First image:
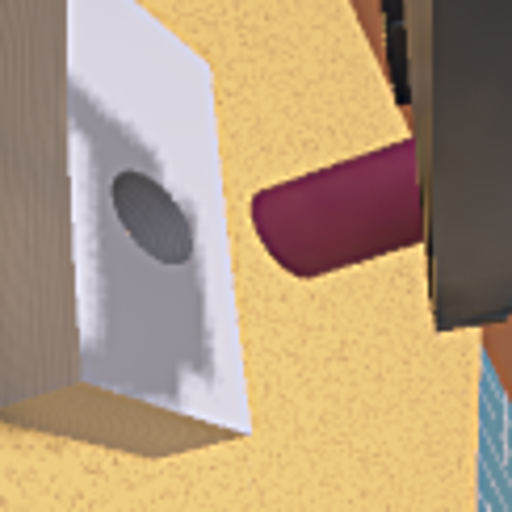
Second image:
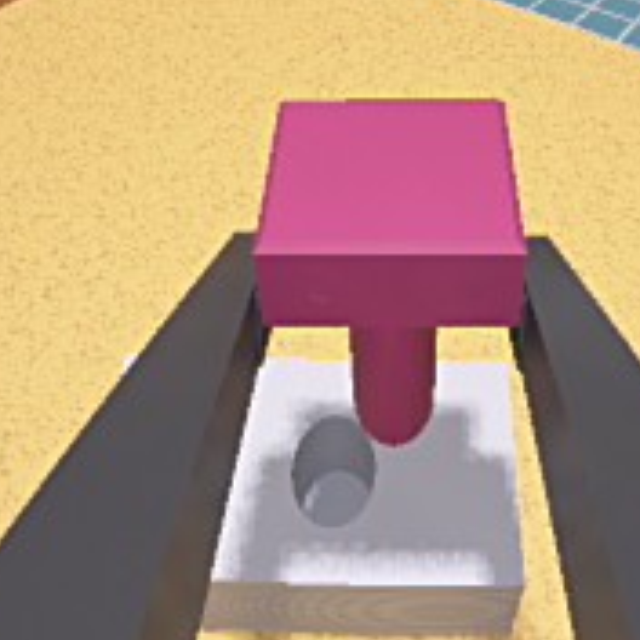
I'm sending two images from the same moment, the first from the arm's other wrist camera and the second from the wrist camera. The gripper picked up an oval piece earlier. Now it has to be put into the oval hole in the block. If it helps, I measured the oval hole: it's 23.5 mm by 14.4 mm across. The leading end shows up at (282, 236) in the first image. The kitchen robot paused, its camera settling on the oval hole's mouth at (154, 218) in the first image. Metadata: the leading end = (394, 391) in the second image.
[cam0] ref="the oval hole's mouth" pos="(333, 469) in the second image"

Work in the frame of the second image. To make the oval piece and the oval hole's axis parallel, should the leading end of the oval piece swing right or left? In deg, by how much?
left, 1.2 degrees
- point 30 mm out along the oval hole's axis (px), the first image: (325, 158)
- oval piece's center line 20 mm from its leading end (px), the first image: (409, 194)
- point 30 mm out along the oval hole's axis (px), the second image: (326, 355)
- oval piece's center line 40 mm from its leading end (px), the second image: (390, 186)
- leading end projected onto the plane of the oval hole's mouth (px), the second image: (392, 469)
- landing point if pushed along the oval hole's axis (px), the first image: (159, 277)
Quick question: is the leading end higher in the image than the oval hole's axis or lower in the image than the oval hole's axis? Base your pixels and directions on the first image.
lower
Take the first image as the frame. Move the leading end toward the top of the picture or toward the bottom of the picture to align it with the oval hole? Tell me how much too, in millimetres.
up, 9.0 mm
